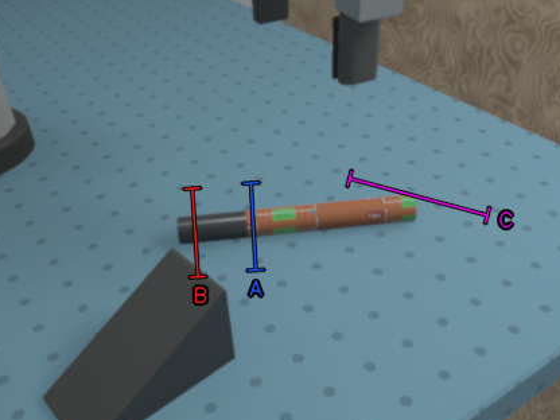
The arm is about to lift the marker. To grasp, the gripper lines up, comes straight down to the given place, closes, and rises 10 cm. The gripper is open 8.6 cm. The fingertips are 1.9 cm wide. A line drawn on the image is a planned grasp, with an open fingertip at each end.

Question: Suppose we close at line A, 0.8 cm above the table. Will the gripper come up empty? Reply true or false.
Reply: false
